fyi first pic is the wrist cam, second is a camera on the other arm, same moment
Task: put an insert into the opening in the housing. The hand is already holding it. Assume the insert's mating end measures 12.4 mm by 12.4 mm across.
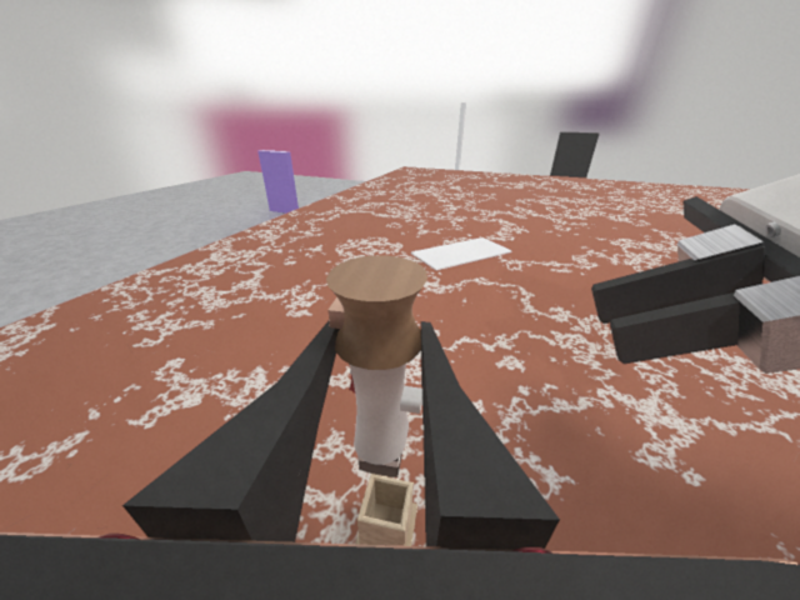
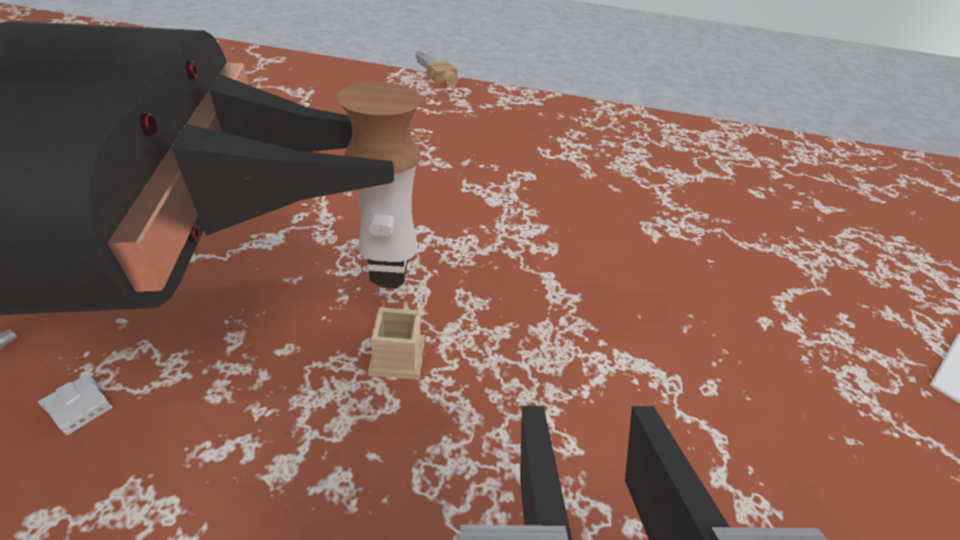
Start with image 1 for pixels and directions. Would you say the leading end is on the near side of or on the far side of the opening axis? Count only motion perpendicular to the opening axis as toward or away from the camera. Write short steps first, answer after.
Image 1: leading end at [383, 467], opening at [386, 500]
Image 2: leading end at [390, 283], opening at [396, 324]
Let g be the gap along the axis, d the offset away from image 1's camera, and s the offset to the right in image 1
s ≈ -0.9 mm
In image 1 it looks 9.3 mm out along the axis: 0.46 g + 0.89 d + 0.01 s = 9.3
In image 2 it looks 15.7 mm out along the axis: 0.65 g + 0.06 d - 0.76 s = 15.7
Solving: g = 23.2 mm, d = -1.6 mm
=> near side
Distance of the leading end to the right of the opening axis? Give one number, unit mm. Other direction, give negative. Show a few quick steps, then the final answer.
Leading end at [383, 467], opening at [386, 500]
Gap along the axis ≈ 23.2 mm
Pushed straight in, it lands at [384, 504]
Its miss has a component of 2.5 px left
Scale that way ≈ 2.67 px/mm
Offset = 2.5 / 2.67 = 0.9 mm
=> -0.9
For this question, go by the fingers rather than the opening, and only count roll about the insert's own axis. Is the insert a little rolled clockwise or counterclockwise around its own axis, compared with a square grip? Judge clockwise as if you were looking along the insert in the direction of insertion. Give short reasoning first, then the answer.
Across its leading end, its midline runs from [374, 466] to [391, 469]
Square in the fingers, that would run from [374, 467] to [391, 467]
So it's rolled about 9° clockwise
=> clockwise
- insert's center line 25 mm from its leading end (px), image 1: [381, 417]
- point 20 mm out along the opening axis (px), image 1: [386, 468]
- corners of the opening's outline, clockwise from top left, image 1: [374, 479], [407, 486], [400, 523], [364, 515]
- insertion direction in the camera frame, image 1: [-0.01, 0.86, 0.51]
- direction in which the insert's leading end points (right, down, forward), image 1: [-0.01, 0.86, 0.51]
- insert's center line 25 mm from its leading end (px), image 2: [387, 231]
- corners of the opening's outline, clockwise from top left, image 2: [382, 310], [414, 313], [410, 338], [376, 335]
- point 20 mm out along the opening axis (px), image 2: [394, 290]
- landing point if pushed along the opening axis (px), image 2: [392, 322]
